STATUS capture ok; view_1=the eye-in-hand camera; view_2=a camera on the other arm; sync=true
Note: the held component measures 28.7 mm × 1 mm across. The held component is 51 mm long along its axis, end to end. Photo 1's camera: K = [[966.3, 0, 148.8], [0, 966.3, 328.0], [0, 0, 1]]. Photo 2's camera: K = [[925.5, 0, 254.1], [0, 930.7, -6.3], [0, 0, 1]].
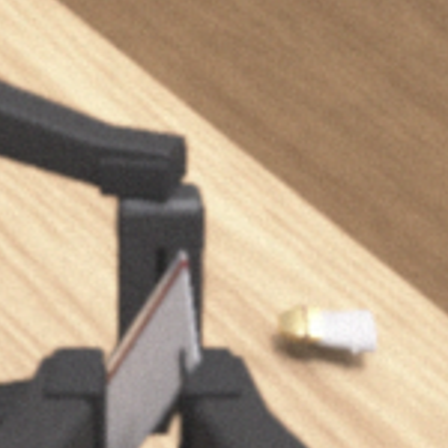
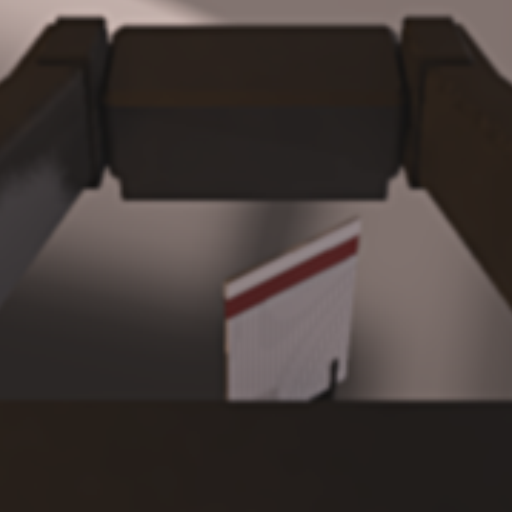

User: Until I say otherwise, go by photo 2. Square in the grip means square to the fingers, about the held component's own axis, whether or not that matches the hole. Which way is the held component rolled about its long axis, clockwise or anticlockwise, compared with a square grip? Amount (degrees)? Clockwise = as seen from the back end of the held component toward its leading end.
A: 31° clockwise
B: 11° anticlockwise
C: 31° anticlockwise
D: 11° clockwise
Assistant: A

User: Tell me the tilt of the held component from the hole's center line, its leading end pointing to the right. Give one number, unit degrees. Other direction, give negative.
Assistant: 0

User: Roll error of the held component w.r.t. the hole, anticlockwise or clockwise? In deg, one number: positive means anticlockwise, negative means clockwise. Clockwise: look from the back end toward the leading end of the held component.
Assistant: -31

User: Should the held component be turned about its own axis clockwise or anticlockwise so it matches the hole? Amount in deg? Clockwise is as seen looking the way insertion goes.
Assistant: Anticlockwise, 31°

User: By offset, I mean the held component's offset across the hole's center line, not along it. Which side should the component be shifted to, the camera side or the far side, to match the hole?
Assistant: The far side, 3 mm.

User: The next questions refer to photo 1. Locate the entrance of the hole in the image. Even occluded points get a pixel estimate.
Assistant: (160, 313)

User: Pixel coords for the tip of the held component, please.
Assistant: (145, 311)

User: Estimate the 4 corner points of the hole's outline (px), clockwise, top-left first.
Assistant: (156, 248), (166, 248), (165, 376), (155, 376)

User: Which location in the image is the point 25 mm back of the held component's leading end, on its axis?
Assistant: (145, 364)

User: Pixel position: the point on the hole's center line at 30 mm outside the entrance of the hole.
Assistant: (163, 371)

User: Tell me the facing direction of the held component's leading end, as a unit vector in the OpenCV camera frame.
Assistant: [-0.01, -0.38, 0.92]

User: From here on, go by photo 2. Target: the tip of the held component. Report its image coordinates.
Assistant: (294, 248)

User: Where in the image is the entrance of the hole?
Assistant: (254, 165)

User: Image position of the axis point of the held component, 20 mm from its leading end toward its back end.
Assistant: (292, 317)

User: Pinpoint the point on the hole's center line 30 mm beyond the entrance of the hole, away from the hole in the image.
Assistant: (254, 277)

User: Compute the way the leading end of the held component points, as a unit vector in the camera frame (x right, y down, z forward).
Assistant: [0.00, -0.82, -0.58]

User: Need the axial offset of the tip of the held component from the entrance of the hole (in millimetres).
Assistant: 17 mm

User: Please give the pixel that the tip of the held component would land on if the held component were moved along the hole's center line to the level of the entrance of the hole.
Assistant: (297, 180)

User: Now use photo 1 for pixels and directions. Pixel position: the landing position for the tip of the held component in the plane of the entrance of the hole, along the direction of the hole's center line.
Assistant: (144, 282)

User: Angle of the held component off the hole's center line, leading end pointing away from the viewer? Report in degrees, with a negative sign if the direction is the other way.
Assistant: 0
